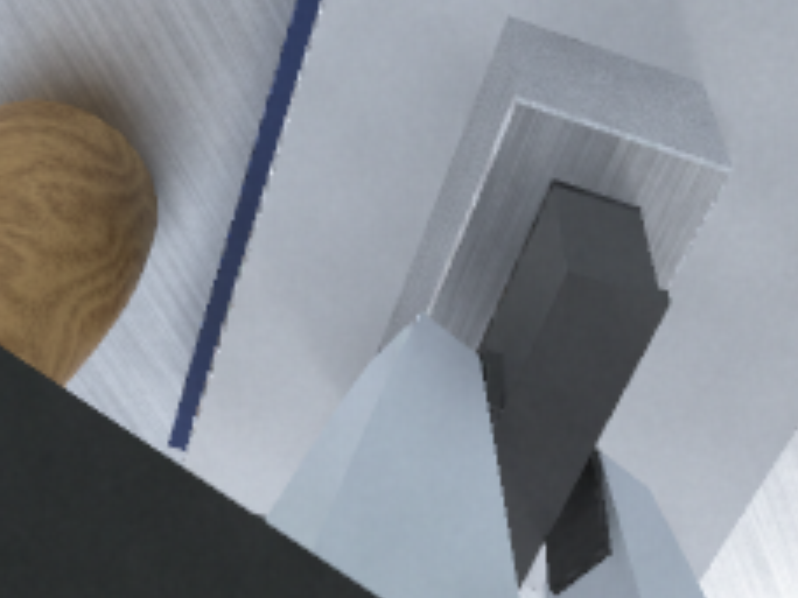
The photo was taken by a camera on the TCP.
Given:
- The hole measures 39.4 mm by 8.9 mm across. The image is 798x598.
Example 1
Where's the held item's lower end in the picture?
(518, 369)

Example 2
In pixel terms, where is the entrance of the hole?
(517, 365)

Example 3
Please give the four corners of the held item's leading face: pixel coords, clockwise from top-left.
(554, 183), (641, 212), (488, 524), (413, 503)

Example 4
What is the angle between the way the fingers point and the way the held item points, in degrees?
0

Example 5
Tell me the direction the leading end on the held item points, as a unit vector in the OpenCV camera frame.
[0.04, -0.61, 0.79]

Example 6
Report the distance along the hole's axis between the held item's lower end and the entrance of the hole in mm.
0.7 mm

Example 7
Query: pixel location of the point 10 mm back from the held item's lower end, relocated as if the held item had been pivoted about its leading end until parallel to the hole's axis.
(521, 428)

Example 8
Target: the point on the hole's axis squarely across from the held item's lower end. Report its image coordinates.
(518, 369)

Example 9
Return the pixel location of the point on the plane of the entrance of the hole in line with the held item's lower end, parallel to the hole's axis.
(517, 365)

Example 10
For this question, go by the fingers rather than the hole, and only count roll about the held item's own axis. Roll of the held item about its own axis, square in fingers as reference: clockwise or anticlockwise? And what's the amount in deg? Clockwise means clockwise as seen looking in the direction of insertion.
23 deg anticlockwise

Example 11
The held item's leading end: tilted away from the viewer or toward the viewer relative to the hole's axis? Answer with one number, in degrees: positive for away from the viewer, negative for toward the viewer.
0

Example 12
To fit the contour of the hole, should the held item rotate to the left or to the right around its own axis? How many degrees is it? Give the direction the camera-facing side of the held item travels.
0 deg

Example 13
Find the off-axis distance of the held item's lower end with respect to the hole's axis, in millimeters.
0.0
